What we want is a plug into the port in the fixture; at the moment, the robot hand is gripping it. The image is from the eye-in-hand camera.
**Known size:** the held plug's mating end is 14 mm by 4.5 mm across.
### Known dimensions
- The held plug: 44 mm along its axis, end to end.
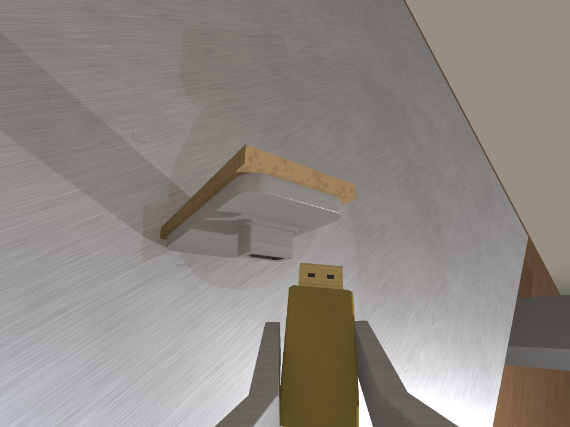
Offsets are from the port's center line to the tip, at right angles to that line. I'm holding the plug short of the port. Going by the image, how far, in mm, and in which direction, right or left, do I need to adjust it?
19.4 mm, left
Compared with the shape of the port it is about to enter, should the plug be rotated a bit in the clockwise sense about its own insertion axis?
Yes
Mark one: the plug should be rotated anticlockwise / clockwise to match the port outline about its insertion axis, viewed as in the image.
clockwise
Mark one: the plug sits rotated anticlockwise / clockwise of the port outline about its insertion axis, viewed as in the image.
anticlockwise
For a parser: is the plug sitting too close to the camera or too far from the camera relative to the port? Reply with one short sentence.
It is too close to the camera.
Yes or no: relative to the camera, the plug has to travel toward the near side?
No
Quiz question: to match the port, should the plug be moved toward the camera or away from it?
Away from it
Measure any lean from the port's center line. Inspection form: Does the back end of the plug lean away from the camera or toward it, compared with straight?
The back end leans 17° toward the camera.
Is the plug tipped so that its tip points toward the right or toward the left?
Its tip points toward the right.
